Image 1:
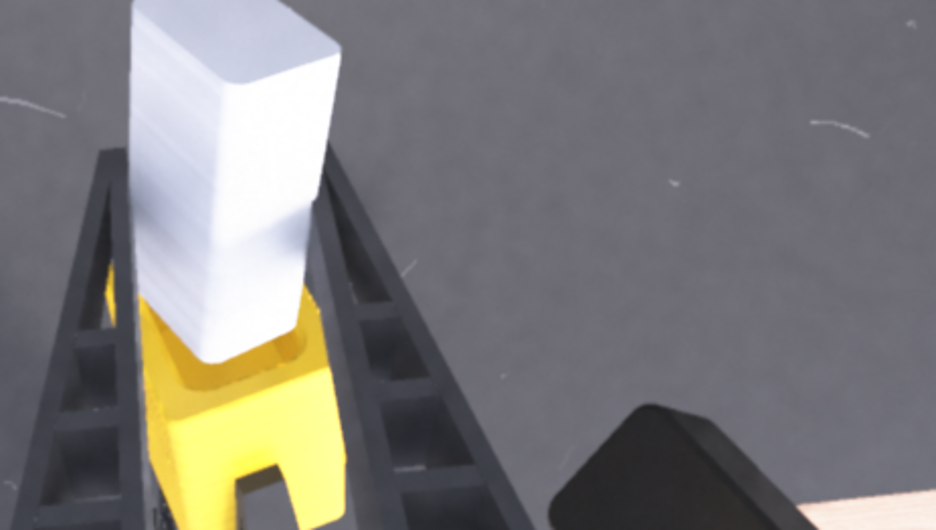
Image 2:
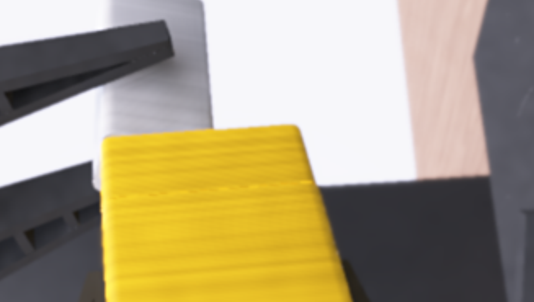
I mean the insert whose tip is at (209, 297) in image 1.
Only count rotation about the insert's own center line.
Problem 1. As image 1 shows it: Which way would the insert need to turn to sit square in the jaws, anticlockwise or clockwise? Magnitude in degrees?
clockwise, 30°
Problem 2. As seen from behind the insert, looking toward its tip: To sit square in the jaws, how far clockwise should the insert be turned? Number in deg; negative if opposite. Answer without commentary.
30
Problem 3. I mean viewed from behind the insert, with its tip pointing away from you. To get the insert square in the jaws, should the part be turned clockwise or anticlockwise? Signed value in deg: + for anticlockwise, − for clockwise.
-30
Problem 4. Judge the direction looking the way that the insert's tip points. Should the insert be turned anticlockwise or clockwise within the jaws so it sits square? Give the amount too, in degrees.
clockwise, 30°
